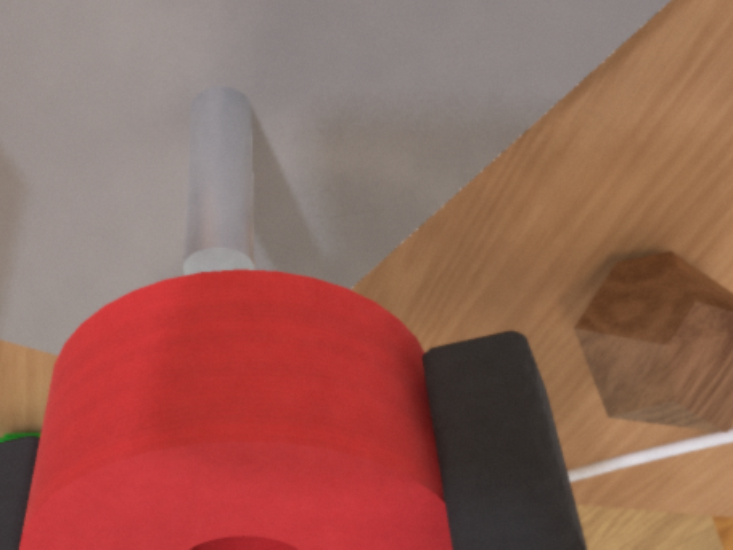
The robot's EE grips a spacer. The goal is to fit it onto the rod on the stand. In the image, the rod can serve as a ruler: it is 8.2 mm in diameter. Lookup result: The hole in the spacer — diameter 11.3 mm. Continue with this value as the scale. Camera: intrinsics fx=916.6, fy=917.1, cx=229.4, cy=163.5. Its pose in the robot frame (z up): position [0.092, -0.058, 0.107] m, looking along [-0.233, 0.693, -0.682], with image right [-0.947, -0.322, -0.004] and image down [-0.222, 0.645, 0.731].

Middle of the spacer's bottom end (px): (241, 400)
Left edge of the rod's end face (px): (183, 269)
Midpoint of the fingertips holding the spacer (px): (240, 421)
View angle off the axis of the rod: 54°
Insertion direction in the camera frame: [0.00, -0.73, 0.68]
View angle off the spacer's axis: 54°
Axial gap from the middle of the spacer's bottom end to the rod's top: 19 mm
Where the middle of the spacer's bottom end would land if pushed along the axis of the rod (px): (240, 244)
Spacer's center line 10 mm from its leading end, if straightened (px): (242, 502)
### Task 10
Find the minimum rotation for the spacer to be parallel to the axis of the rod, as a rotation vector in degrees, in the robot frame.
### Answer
[-8, -2, 0]
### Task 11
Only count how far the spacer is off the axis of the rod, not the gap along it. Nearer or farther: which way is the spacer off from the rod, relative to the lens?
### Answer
Nearer
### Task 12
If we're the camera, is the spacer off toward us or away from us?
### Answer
toward us
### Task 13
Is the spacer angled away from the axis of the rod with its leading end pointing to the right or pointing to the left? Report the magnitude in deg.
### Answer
0°
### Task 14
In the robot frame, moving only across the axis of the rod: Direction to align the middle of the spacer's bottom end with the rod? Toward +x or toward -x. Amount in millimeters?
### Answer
+x, 1 mm
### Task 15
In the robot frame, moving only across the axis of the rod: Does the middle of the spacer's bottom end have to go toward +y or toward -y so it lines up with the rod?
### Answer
+y
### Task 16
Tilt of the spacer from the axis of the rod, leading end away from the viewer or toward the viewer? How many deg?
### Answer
Away, 8°
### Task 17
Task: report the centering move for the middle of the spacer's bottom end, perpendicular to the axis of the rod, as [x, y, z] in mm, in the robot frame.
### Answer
[0.9, 5.2, 0.0]
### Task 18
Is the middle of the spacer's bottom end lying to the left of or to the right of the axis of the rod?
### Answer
Right
